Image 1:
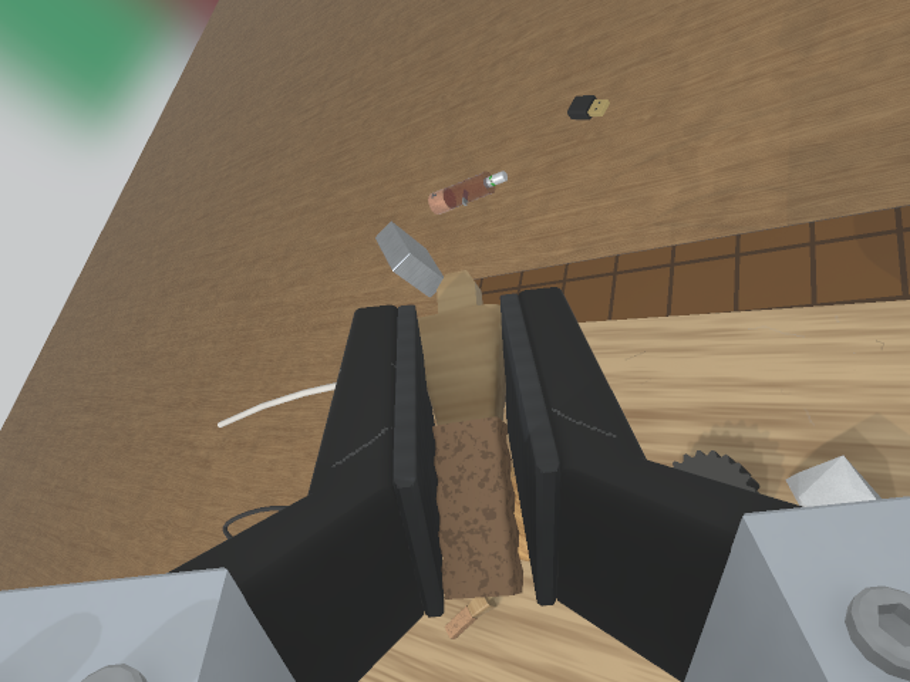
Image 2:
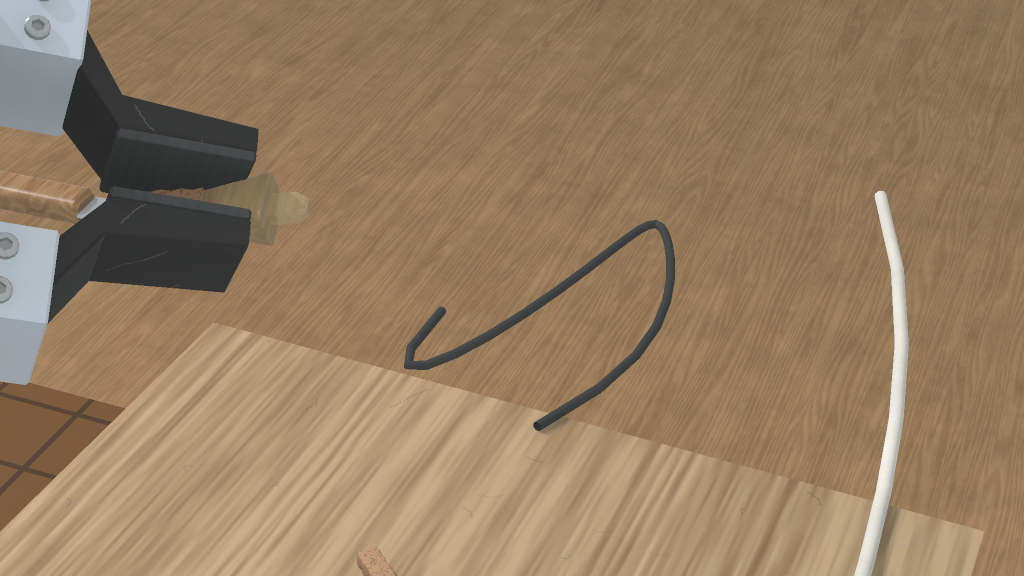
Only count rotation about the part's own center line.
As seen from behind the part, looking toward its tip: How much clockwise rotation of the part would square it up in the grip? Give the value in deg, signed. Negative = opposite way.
16
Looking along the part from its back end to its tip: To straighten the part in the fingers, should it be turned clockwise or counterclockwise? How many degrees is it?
Clockwise, 16 deg
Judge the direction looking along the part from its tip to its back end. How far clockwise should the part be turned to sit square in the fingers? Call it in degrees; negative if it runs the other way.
-16
